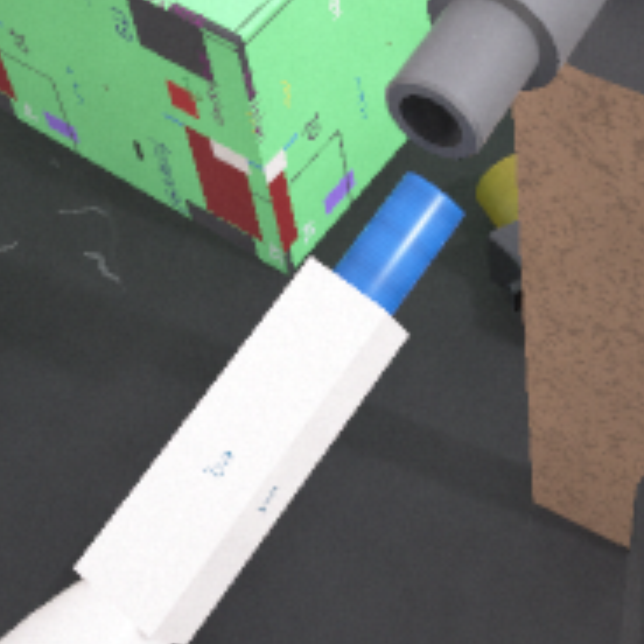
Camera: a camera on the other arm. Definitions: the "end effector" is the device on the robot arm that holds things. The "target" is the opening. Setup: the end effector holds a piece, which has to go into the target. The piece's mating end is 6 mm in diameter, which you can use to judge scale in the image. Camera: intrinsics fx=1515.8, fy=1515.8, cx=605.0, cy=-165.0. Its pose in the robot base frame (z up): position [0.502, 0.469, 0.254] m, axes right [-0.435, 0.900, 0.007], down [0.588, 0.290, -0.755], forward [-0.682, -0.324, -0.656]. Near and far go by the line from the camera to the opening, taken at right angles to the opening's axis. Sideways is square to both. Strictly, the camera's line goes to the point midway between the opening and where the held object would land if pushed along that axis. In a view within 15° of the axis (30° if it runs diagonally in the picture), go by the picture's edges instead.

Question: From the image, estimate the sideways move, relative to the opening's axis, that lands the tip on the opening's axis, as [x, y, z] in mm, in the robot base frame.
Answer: [0.0, -4.5, -0.4]
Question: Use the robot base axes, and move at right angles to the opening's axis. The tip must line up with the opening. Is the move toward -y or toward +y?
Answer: -y
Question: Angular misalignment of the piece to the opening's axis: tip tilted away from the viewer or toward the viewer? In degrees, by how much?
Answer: Toward, 21°
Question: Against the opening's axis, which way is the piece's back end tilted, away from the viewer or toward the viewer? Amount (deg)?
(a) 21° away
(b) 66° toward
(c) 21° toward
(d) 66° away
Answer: a
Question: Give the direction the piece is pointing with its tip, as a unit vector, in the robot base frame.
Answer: [-0.93, 0.17, 0.31]
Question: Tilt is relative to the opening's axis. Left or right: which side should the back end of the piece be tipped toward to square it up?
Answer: Right
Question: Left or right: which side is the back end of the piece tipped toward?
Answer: Left
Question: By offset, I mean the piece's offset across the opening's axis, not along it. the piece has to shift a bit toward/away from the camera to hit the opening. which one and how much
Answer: away, 2 mm
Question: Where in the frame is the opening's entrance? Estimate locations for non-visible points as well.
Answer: (430, 121)
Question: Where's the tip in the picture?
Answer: (435, 193)
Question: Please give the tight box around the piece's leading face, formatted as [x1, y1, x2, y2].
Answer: [407, 171, 464, 215]
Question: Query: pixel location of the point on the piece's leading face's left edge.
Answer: (407, 171)
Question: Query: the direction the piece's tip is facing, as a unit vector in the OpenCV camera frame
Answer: [0.57, -0.73, 0.37]
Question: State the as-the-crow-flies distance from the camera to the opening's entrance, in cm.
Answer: 13.7 cm
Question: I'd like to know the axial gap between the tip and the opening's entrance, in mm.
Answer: 7 mm
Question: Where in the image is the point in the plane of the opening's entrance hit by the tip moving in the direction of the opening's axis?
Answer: (474, 136)
